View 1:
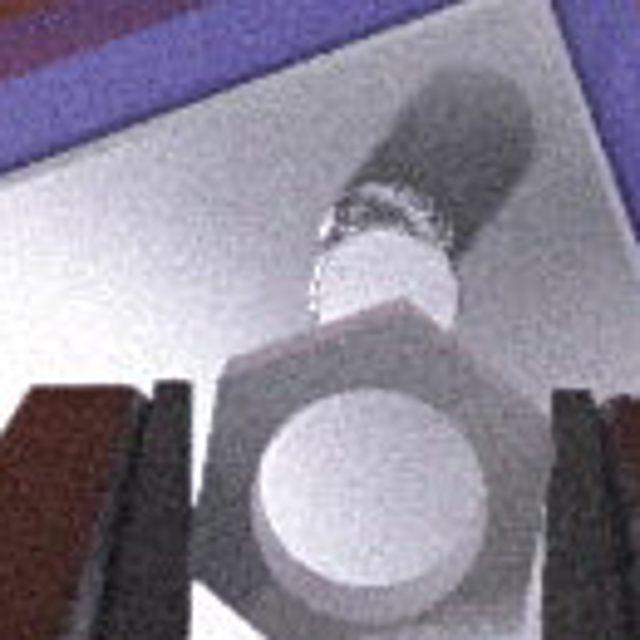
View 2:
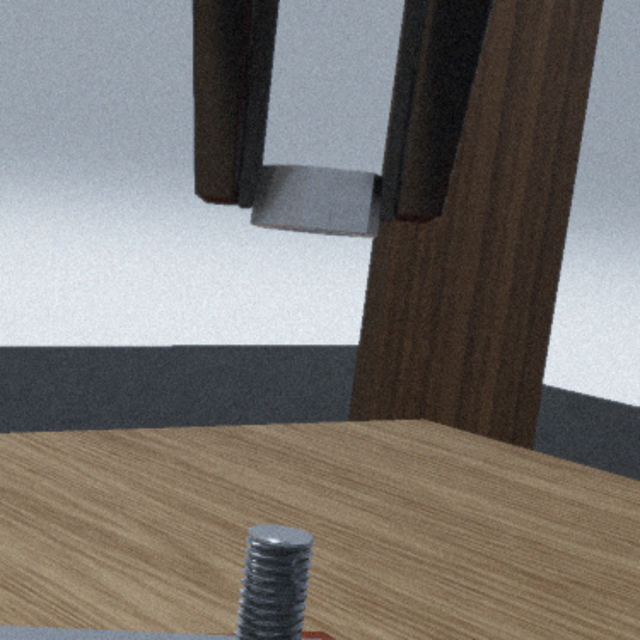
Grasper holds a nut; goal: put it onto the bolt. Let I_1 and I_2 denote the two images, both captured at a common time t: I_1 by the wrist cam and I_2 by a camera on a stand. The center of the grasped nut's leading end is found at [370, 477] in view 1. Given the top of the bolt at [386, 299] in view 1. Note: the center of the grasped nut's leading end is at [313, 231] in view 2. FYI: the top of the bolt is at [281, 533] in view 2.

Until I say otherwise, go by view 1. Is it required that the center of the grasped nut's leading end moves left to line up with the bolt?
No
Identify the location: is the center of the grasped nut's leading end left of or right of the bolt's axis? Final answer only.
Left
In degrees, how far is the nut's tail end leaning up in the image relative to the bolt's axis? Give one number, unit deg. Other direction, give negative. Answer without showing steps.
5.3
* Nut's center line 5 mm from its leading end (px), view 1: [370, 493]
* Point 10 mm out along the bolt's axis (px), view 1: [386, 330]
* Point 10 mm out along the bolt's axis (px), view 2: [289, 466]
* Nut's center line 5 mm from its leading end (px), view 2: [318, 196]
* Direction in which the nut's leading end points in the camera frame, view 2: [-0.10, 0.99, 0.10]
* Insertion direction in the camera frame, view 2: [-0.08, 0.98, 0.19]
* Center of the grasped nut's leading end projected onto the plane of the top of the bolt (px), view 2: [275, 533]
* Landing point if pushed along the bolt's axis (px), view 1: [373, 307]
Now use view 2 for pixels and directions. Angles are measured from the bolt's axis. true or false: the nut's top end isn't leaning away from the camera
false
